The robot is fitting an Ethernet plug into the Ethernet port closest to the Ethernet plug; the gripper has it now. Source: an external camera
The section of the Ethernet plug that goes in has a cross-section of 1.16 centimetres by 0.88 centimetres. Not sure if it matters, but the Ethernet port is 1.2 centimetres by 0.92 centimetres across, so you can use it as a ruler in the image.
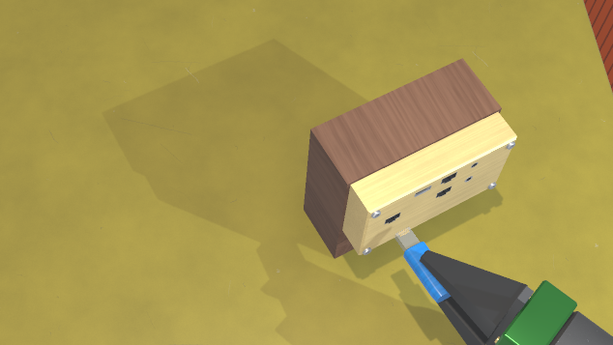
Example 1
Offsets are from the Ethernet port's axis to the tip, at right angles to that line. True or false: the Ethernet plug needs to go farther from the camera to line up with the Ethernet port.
False
